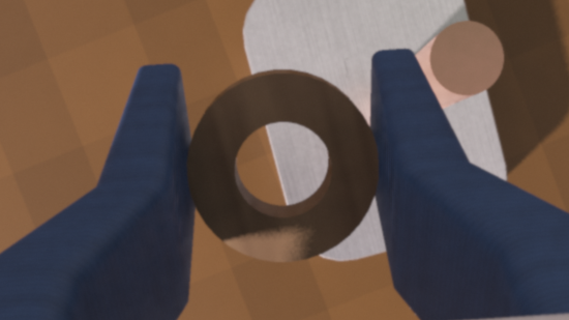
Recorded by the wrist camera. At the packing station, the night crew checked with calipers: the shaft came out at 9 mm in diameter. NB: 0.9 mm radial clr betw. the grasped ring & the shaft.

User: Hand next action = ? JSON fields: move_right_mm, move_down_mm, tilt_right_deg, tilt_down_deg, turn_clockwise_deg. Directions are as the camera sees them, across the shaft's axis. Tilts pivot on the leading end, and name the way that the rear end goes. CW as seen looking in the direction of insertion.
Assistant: {"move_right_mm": 22.3, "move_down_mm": -12.5, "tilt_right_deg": -1, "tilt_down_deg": -12, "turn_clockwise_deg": 0}
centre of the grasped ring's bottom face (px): [282, 160]
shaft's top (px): [466, 58]
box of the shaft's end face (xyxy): [430, 21, 503, 95]
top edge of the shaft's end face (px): [467, 20]
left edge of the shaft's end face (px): [429, 58]
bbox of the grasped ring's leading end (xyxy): [191, 69, 372, 246]
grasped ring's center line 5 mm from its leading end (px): [283, 169]
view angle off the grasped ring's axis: 11°
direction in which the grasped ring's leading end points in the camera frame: [-0.03, -0.26, 0.97]
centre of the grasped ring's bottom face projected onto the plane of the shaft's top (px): [282, 161]
